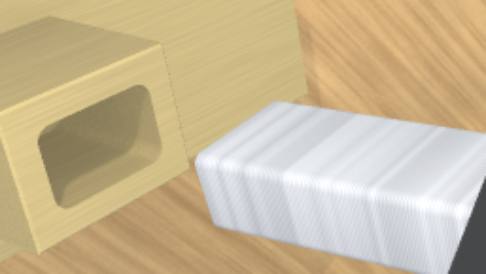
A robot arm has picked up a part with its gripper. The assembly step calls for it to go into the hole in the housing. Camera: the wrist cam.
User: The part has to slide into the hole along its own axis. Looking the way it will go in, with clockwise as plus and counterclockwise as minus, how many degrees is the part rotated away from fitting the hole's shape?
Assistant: -4°
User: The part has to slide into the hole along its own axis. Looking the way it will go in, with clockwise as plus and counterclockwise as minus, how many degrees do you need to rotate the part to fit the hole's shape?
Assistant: +4°
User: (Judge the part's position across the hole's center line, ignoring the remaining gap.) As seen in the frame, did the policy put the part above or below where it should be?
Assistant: Above
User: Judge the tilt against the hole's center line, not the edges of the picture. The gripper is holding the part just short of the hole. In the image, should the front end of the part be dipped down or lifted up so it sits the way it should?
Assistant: up
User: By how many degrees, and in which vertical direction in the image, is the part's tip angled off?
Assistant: 4° down
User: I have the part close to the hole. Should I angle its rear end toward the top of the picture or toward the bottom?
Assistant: Bottom
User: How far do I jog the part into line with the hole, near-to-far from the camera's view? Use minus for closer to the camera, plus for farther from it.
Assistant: -2 mm
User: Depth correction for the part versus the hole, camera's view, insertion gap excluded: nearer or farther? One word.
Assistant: nearer
